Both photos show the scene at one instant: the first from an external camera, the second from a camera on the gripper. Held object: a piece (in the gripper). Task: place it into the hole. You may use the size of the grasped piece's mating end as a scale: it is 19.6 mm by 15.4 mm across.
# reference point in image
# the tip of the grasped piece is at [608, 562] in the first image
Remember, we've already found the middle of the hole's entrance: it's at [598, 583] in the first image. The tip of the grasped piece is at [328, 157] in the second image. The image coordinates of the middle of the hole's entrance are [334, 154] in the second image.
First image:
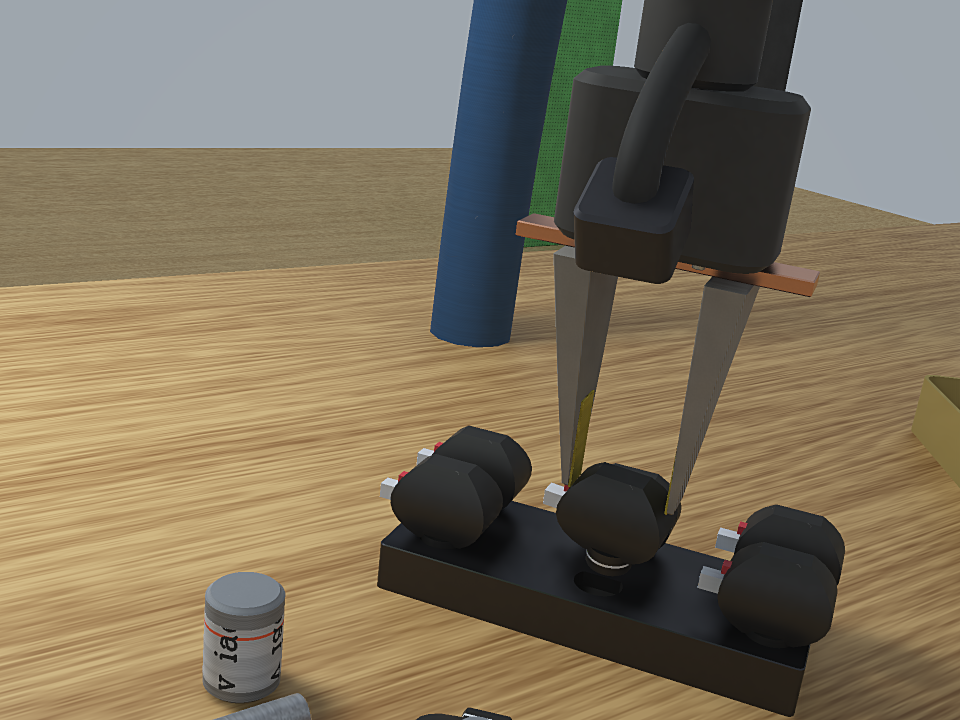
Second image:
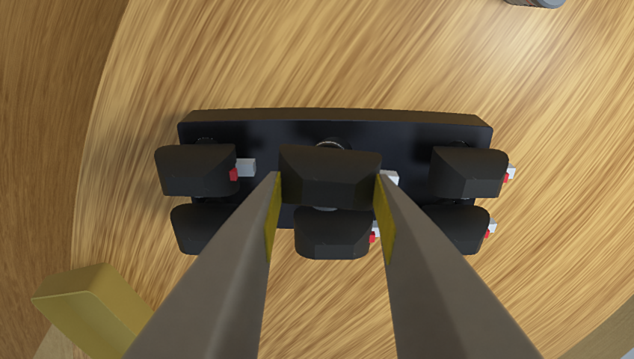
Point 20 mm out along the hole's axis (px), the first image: [604, 542]
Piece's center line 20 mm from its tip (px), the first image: [615, 523]
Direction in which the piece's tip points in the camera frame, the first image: [-0.09, 0.89, 0.44]
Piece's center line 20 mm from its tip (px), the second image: [328, 172]
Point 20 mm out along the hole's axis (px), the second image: [335, 171]
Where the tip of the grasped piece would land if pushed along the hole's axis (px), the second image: [327, 146]
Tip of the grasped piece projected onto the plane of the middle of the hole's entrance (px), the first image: [603, 590]
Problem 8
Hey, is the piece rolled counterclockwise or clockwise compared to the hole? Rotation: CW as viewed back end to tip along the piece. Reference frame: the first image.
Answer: Clockwise
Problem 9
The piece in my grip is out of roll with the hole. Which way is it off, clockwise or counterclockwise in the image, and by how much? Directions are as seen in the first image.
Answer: Clockwise, by 4.4°.
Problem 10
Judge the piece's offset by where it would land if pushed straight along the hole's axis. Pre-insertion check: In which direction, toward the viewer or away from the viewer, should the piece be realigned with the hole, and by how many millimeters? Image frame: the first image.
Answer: Away from the viewer, 5 mm
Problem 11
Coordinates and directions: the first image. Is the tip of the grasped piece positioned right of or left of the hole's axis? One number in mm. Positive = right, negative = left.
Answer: 3
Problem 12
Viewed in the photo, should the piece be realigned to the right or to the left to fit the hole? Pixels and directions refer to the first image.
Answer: Left
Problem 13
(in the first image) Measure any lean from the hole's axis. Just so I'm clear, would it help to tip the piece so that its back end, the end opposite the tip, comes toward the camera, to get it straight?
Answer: No
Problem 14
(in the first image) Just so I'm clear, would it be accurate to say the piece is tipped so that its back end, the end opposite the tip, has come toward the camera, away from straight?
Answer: Yes
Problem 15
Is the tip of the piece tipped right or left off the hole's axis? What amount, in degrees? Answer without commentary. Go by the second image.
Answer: Right, 1.0°
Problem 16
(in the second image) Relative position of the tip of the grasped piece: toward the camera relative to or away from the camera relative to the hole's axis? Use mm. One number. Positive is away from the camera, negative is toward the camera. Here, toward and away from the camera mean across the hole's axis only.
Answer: -5
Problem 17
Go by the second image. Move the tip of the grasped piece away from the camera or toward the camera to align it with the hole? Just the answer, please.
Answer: Away
